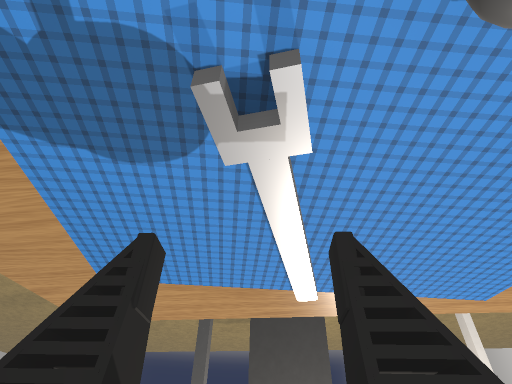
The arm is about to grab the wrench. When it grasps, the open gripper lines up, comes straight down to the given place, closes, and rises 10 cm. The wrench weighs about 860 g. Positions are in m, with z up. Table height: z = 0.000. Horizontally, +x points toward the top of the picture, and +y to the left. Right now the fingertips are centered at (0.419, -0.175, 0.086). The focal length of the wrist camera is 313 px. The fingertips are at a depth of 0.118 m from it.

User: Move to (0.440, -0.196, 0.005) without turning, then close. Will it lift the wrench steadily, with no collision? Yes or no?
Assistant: No

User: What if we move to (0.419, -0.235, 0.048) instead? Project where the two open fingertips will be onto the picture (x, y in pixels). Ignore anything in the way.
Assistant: (308, 172) and (452, 169)

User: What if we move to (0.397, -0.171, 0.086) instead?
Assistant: (163, 268) and (311, 267)

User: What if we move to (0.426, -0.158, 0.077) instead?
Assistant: (116, 210) and (284, 209)

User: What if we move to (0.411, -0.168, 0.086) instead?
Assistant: (148, 252) and (309, 251)

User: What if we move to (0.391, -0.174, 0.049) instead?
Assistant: (186, 207) and (309, 206)

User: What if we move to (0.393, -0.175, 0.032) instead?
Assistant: (192, 181) and (309, 179)

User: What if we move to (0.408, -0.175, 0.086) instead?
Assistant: (167, 256) and (325, 255)
